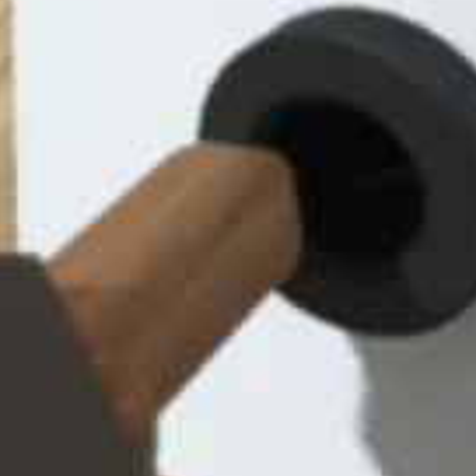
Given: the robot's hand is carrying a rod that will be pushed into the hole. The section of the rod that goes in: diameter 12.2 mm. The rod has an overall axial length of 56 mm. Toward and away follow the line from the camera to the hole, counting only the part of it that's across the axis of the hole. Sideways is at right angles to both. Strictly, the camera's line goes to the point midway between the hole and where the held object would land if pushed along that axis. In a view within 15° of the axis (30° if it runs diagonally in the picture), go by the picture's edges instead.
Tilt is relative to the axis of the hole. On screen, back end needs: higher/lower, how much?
Higher, 5°
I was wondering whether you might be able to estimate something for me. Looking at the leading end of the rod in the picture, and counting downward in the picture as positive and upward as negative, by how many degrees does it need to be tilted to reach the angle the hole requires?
+5°
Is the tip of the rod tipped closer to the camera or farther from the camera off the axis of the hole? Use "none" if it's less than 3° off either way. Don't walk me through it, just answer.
Farther
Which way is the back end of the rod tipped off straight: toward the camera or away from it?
The back end is tipped toward the camera.
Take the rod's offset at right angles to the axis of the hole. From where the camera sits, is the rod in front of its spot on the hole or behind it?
behind
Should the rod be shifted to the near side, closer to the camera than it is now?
Yes
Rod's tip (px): [270, 172]
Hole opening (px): [333, 192]
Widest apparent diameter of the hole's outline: 182 px
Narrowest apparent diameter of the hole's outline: 136 px
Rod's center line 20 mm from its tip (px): [130, 309]
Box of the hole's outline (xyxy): [256, 109, 416, 272]
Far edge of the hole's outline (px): [281, 231]
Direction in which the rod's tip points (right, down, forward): [0.60, -0.48, 0.64]
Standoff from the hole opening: 0.3 mm
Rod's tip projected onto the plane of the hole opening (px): [272, 170]
